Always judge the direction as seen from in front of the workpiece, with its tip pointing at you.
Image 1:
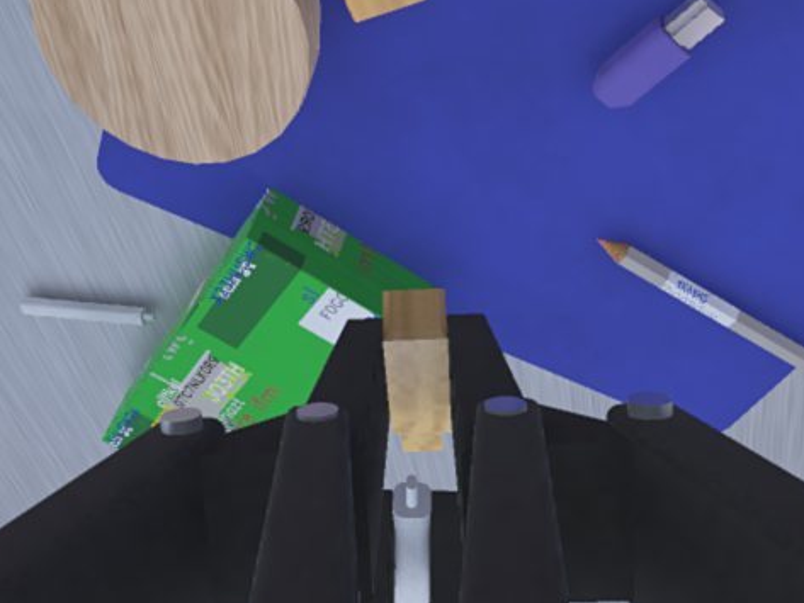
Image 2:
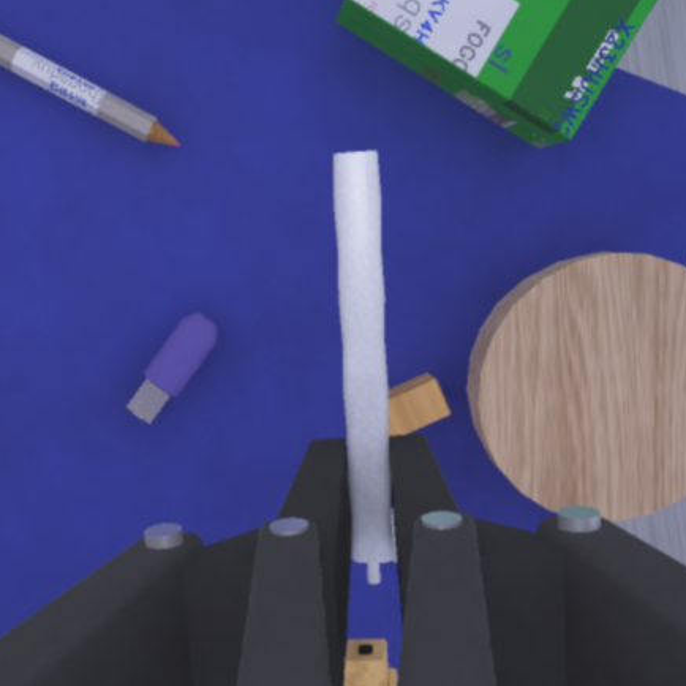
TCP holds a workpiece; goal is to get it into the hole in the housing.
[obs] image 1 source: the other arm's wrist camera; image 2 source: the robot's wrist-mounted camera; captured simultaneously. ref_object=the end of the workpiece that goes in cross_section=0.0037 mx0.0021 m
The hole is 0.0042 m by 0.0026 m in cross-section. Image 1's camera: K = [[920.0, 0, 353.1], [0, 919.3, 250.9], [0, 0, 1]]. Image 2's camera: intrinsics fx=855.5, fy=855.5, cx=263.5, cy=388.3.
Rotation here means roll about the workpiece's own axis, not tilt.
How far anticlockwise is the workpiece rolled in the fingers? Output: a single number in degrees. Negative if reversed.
0
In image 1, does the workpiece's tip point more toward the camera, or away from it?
toward
